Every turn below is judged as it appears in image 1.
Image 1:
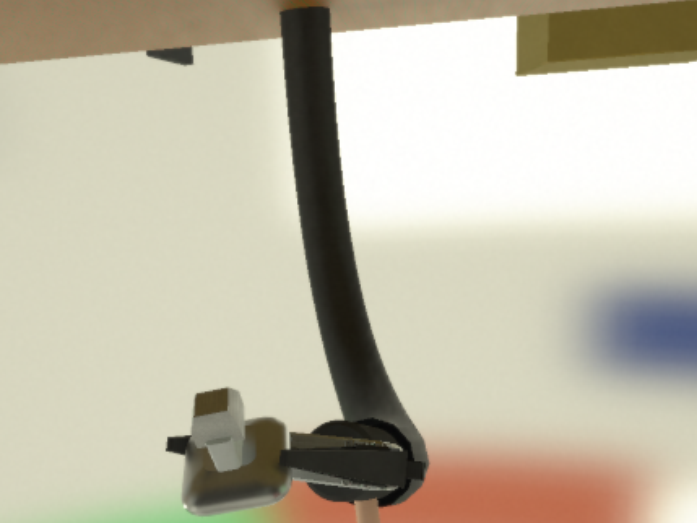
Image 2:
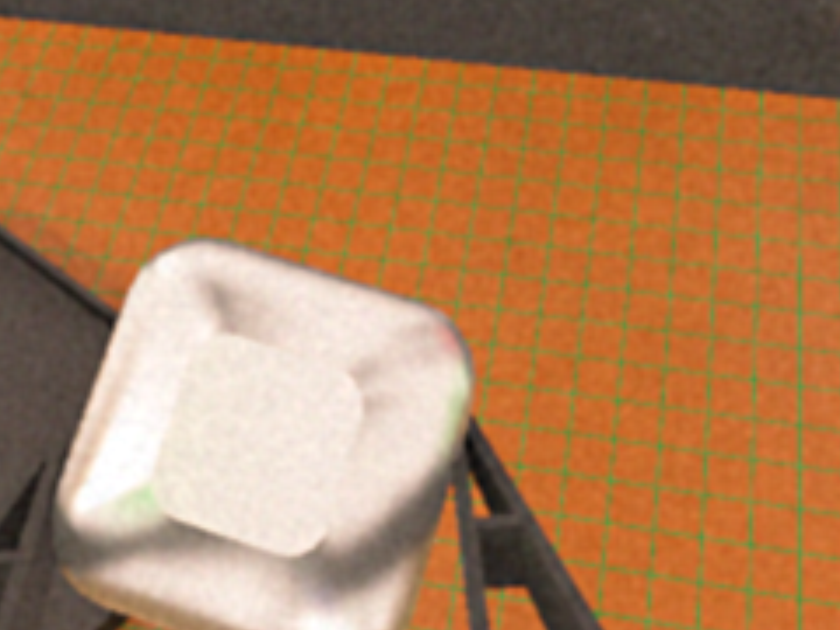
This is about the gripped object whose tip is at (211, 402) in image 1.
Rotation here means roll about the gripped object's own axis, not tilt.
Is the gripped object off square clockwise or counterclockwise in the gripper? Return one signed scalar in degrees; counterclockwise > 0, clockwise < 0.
22
